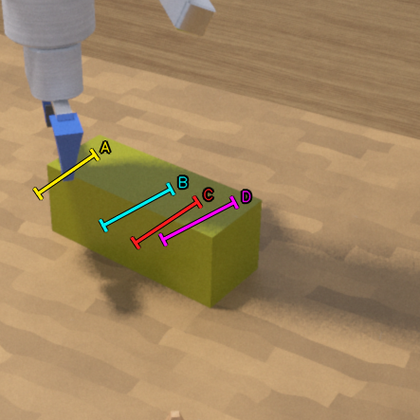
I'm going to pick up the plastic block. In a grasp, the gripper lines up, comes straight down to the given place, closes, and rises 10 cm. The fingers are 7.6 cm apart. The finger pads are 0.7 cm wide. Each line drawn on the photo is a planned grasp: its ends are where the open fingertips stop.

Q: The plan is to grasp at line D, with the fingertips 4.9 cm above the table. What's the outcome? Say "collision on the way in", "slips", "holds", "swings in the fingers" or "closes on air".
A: swings in the fingers
